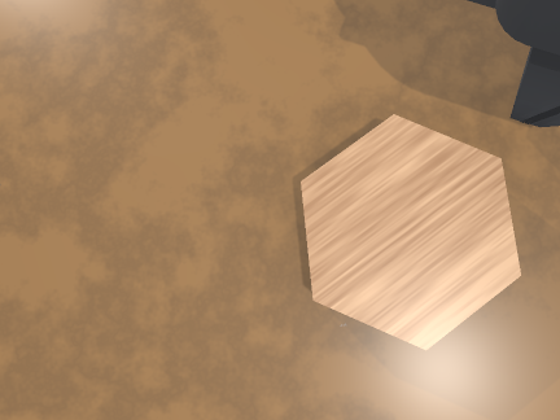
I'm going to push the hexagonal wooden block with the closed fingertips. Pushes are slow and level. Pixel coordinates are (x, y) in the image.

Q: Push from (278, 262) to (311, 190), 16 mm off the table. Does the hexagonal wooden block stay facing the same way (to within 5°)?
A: No
